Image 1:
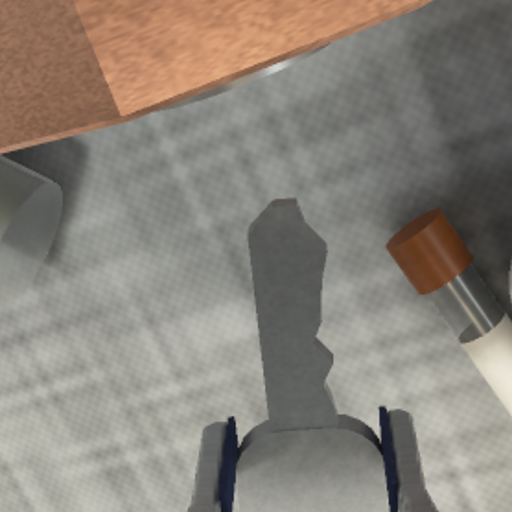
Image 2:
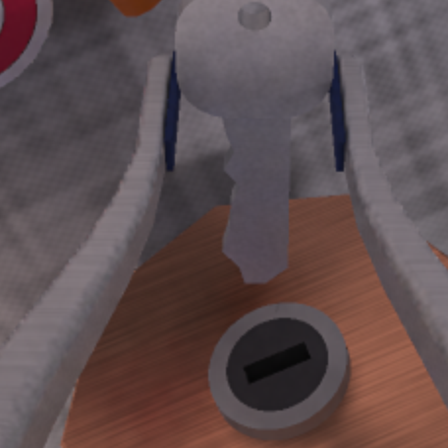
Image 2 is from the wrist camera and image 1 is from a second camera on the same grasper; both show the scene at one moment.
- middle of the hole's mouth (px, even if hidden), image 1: x=241, y=73
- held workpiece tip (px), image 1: x=284, y=202
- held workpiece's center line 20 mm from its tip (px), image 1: x=299, y=360
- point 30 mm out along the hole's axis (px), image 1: x=335, y=328
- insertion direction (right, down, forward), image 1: [-0.35, -0.87, -0.36]
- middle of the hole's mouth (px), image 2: x=276, y=363
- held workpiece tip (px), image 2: x=254, y=276
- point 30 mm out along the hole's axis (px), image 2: x=219, y=222
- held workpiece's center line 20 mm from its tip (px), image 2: x=254, y=163
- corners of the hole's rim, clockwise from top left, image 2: x=243, y=367, x=304, y=341, x=311, y=358, x=248, y=384
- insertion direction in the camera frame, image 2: [0.27, 0.80, 0.54]
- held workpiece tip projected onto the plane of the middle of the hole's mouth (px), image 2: x=281, y=343
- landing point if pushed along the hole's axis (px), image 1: x=236, y=71
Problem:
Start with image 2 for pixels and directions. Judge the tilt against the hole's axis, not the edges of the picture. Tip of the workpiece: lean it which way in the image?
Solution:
Right
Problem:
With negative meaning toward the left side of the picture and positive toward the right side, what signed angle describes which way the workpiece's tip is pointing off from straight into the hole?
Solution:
-15°
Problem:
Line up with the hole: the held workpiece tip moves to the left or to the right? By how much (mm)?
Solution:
2 mm left
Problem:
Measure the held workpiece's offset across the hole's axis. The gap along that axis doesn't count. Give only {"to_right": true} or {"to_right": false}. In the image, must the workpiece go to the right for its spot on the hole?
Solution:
{"to_right": false}
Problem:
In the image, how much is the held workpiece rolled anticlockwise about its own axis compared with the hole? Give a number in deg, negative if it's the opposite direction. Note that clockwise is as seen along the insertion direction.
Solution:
-15
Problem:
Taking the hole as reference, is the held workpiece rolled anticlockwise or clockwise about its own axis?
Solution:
clockwise
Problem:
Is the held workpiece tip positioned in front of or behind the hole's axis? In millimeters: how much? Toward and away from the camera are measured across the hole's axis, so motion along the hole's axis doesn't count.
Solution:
3 mm behind
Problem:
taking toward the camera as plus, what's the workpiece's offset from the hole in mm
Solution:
-3 mm
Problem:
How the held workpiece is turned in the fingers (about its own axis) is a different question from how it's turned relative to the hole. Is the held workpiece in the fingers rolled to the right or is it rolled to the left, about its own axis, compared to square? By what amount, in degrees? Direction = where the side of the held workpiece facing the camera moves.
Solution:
0°
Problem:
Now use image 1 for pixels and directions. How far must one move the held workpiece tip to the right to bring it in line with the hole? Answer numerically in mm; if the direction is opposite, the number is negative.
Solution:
0
